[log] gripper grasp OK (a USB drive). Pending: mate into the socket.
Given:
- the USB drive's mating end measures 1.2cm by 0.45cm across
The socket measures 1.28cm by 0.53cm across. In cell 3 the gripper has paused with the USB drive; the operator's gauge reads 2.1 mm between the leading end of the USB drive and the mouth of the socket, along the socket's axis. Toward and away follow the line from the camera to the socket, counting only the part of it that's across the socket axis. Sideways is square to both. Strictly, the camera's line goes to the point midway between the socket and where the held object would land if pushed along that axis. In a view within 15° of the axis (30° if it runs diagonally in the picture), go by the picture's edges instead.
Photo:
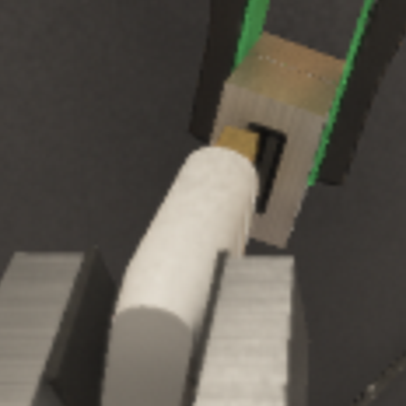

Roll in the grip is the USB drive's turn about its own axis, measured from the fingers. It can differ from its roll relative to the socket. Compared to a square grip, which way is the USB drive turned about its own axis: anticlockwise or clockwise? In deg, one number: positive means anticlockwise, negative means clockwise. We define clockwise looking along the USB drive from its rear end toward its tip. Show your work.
Across its tip, its midline runs from [217, 164] to [251, 174]
Square in the fingers, that would run from [216, 169] to [252, 169]
So it's rolled about 16° clockwise
=> -16
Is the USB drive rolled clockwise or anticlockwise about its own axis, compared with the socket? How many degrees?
Anticlockwise, 3°
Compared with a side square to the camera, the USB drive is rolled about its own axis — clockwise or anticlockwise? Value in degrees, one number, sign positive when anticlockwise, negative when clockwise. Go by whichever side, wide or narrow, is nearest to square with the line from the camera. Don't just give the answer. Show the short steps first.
Across its tip, its midline runs from [217, 164] to [251, 174]
Square to the camera, that would run from [217, 162] to [251, 176]
So it's rolled about 10° anticlockwise
=> +10
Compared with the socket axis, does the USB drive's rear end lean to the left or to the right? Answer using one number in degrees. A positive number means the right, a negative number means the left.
+3
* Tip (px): [234, 169]
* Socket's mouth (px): [256, 169]
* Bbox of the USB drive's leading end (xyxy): [209, 124, 260, 212]
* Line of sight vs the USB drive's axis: 30°
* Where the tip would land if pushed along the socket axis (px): [238, 163]
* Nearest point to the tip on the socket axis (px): [253, 176]
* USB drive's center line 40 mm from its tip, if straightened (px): [129, 350]
